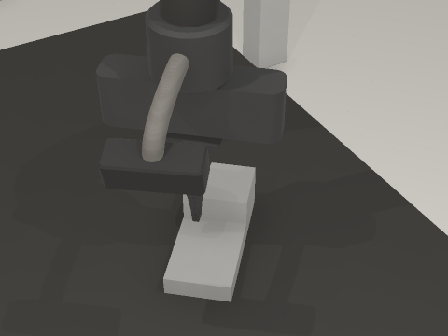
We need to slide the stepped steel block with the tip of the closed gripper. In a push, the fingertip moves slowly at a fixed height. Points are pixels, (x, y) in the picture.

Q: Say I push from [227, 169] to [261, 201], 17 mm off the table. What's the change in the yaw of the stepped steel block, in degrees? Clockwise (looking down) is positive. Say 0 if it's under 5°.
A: 23
